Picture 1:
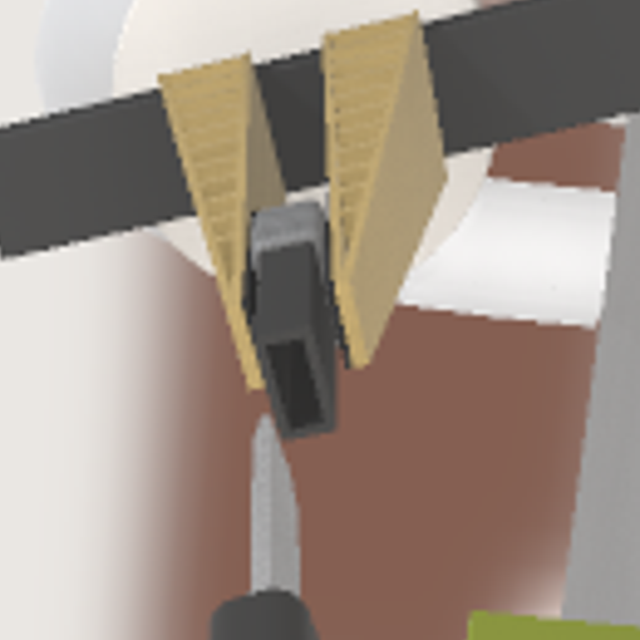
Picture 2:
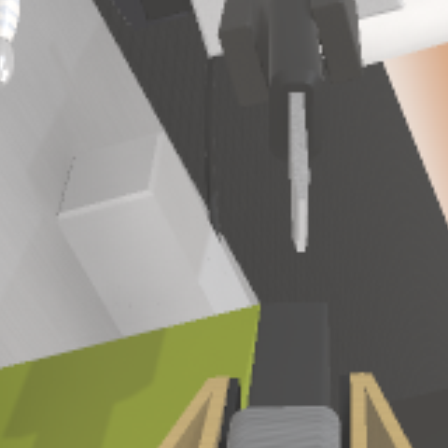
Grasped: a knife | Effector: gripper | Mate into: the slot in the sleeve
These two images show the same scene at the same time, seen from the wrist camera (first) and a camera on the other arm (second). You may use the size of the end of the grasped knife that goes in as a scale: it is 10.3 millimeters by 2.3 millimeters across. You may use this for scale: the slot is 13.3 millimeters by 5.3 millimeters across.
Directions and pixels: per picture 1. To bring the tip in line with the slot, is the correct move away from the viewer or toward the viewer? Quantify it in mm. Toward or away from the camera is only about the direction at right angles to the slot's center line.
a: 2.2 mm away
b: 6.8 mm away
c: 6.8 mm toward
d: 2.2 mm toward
b
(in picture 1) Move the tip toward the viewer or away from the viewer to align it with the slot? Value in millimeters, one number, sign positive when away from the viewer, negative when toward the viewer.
6.8
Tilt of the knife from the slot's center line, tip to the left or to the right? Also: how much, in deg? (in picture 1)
2 degrees left
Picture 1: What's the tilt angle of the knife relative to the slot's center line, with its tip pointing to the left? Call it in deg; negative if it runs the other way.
2
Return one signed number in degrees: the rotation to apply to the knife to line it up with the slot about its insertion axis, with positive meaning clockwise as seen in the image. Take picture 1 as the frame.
3
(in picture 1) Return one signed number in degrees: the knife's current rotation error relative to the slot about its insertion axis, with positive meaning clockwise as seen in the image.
-3
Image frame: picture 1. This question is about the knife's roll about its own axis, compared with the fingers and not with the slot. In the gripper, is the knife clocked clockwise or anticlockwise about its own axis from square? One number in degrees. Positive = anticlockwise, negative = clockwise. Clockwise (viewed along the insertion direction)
16
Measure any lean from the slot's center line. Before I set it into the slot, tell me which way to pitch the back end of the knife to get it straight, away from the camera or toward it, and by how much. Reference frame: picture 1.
Away from the camera by 4°
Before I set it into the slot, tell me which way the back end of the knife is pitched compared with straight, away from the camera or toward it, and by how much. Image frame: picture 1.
Toward the camera by 4°
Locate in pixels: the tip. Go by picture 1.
[275, 446]
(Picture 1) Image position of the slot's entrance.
[295, 385]
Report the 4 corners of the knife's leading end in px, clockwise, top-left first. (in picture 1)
[260, 417], [269, 414], [290, 474], [281, 477]
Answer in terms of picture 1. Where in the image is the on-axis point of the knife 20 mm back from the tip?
[276, 524]
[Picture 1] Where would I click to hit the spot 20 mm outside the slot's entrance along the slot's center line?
[293, 457]
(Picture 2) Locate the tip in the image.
[301, 226]
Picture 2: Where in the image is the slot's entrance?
[296, 362]
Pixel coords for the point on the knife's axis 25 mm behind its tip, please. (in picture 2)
[298, 164]
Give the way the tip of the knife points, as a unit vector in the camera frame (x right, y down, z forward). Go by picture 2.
[0.05, 0.31, -0.95]
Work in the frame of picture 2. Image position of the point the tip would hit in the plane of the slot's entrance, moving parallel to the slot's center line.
[295, 310]
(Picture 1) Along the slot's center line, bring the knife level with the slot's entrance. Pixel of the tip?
[281, 338]
